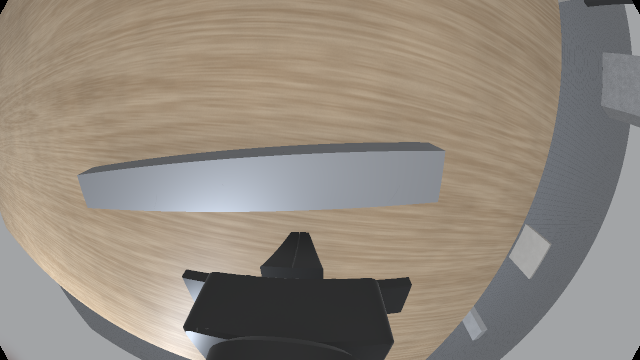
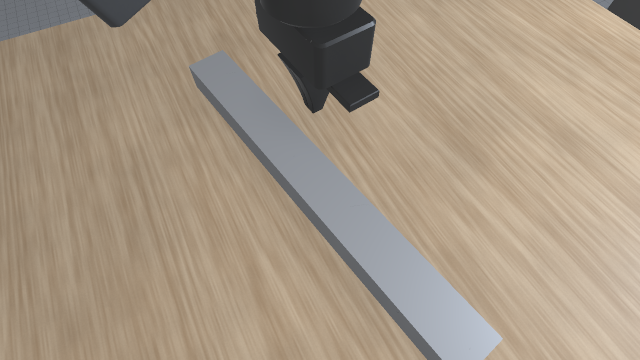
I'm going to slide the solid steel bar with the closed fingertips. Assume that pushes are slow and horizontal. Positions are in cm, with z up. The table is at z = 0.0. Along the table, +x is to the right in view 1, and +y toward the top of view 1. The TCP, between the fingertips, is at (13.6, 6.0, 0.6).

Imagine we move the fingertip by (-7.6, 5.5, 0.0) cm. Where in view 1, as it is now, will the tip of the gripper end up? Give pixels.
(174, 155)

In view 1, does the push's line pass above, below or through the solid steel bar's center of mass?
Through it

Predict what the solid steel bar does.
It slides along with almost no turn.

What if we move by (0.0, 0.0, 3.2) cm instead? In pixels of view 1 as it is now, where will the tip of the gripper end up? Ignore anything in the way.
(295, 273)

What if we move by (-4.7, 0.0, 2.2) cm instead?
(217, 255)

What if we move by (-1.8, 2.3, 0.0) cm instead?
(267, 203)

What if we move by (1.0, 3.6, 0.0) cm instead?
(316, 184)

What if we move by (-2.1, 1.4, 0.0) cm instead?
(265, 217)

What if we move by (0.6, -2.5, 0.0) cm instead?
(310, 266)
